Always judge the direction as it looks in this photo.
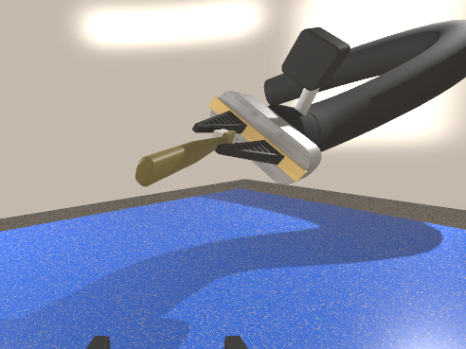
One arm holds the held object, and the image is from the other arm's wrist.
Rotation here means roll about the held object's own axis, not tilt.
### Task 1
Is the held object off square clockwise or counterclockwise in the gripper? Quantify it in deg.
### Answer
18 deg counterclockwise
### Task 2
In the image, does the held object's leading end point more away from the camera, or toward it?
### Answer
toward
